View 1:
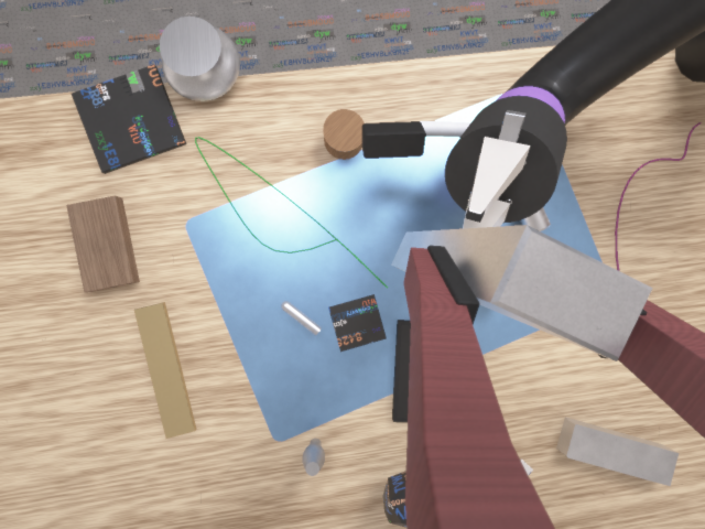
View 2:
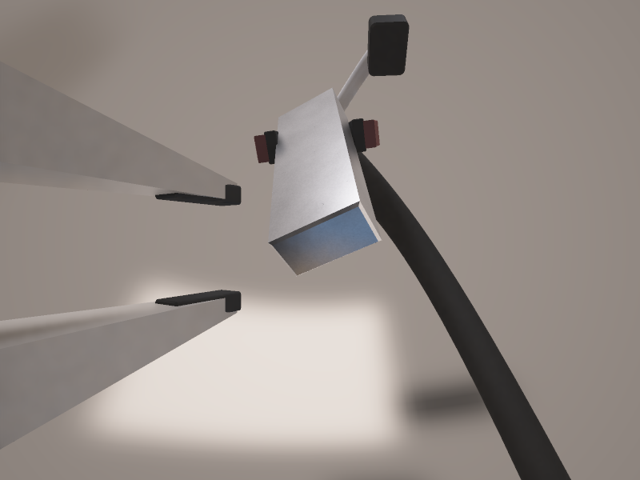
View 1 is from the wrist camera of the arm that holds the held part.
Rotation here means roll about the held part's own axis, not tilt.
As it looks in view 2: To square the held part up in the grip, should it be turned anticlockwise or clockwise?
clockwise
